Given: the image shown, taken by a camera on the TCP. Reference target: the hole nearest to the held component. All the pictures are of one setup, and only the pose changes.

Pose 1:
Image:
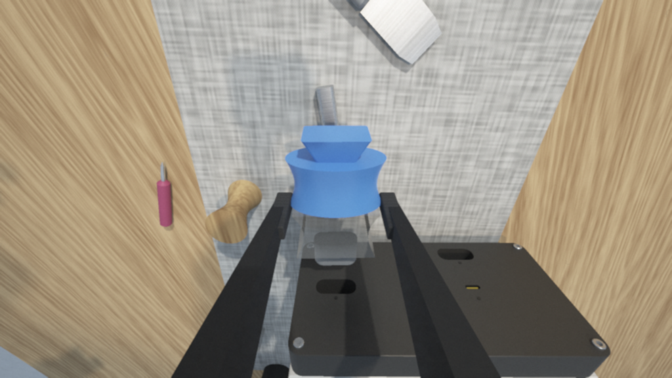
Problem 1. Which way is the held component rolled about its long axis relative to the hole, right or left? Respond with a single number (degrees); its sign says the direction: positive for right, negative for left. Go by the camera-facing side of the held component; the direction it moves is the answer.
+1
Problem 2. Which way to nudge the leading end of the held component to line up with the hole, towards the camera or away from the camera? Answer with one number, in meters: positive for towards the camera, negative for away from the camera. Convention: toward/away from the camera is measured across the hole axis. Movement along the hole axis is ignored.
+0.0049
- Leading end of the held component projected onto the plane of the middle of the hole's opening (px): (335, 279)

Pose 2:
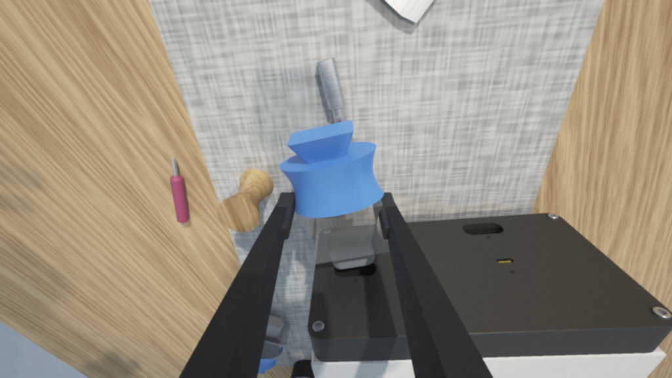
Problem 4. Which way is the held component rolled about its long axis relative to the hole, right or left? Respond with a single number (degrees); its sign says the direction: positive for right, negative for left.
+2
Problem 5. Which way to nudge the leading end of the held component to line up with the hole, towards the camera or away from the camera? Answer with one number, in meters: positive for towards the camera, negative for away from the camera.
+0.0024
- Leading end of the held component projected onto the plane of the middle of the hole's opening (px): (354, 265)

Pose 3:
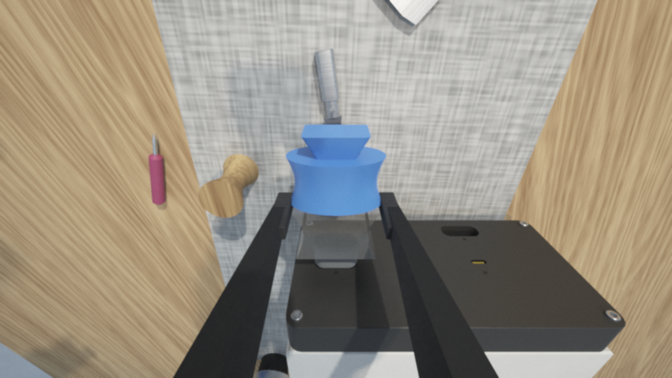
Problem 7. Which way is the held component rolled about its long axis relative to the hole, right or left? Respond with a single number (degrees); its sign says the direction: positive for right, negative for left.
0
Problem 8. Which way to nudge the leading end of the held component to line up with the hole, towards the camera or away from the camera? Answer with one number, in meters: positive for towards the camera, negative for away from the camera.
0.0000
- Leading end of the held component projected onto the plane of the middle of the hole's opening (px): (335, 261)

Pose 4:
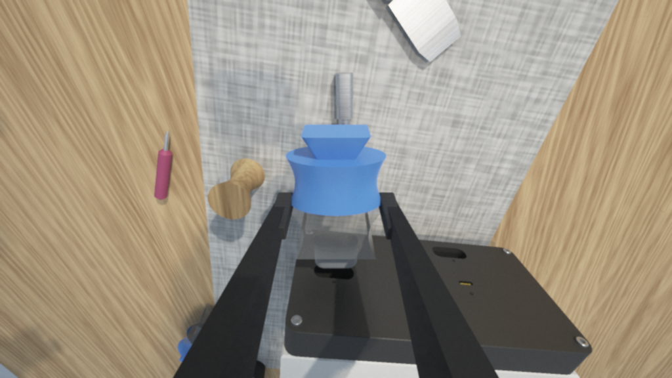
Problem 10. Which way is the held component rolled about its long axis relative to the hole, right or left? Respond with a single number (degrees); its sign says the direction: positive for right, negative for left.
0
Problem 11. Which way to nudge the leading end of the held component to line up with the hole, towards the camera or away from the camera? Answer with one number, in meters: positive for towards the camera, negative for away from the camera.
-0.0024
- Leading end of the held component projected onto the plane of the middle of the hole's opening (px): (333, 274)

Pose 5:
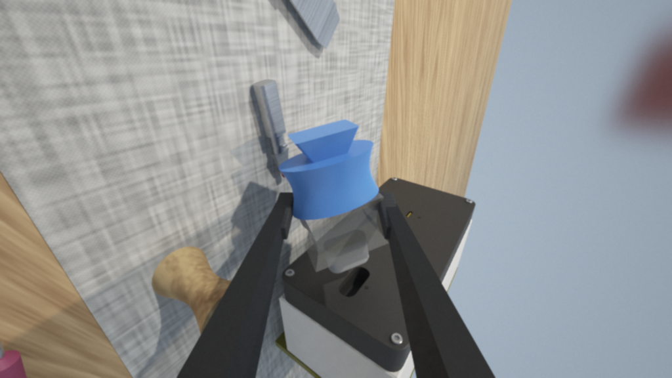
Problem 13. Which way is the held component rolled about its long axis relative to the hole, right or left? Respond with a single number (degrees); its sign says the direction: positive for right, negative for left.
-34
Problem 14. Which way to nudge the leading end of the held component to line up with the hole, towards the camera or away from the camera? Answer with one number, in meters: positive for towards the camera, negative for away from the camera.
+0.0021
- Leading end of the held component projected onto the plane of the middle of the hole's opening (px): (348, 277)

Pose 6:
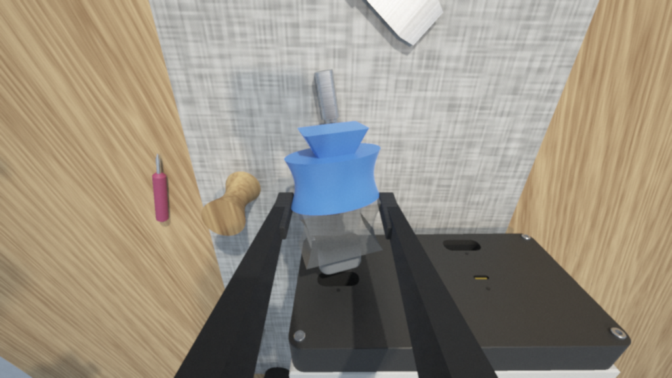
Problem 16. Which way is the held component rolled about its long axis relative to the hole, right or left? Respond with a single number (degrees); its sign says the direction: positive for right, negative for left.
+17
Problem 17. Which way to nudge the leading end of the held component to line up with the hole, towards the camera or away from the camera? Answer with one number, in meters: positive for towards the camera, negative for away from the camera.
+0.0014
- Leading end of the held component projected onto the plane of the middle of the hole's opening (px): (340, 276)

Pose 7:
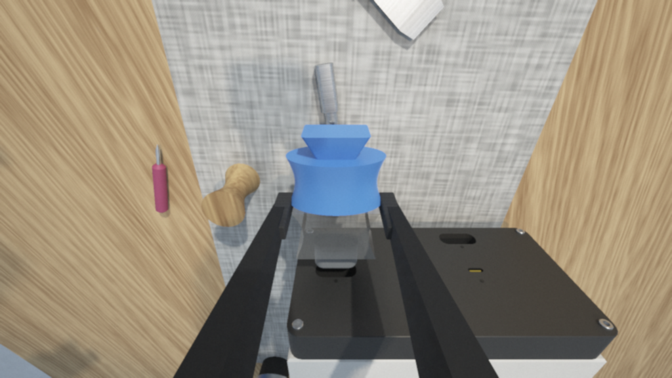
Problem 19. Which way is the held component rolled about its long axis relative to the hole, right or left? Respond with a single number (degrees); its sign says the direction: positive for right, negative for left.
0
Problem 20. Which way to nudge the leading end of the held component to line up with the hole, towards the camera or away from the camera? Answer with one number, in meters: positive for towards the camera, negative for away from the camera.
0.0000
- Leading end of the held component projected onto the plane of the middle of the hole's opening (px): (335, 270)

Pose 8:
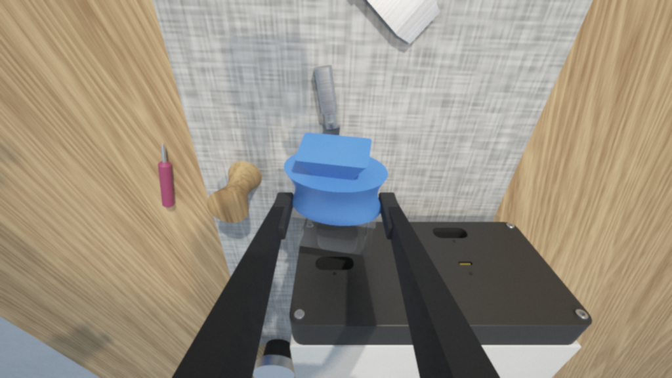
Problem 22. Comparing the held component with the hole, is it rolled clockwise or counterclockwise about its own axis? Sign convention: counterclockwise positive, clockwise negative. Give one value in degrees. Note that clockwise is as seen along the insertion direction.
-10
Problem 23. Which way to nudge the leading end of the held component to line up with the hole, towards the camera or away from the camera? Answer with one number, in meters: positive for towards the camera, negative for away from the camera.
+0.0045
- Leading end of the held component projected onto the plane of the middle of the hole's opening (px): (337, 257)
